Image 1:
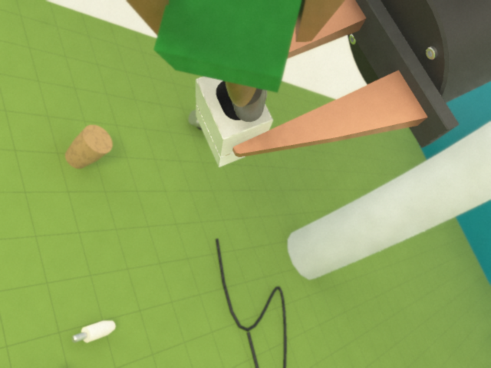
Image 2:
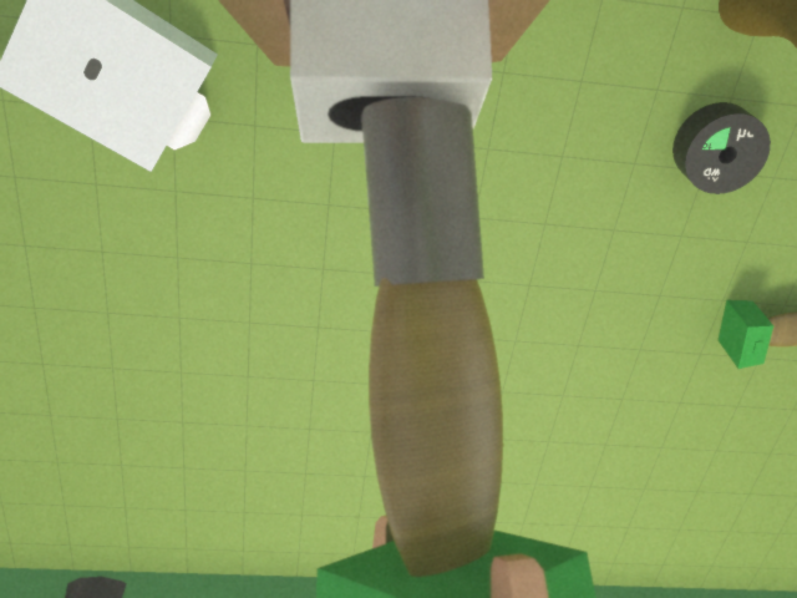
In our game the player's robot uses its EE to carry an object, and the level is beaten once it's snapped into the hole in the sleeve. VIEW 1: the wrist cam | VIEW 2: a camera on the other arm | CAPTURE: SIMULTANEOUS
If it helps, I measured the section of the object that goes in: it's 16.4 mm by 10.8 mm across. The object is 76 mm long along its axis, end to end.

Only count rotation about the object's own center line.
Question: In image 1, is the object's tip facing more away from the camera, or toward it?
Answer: away
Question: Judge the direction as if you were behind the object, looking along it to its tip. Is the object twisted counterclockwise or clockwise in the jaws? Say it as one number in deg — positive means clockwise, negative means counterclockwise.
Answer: 14.9
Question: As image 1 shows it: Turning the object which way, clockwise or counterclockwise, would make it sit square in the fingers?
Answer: counterclockwise
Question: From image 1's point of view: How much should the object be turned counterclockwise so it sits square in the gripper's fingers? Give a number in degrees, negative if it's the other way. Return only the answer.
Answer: 14.9
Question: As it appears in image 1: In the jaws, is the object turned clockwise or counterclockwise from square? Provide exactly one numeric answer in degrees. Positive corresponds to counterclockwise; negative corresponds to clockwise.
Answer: -14.9
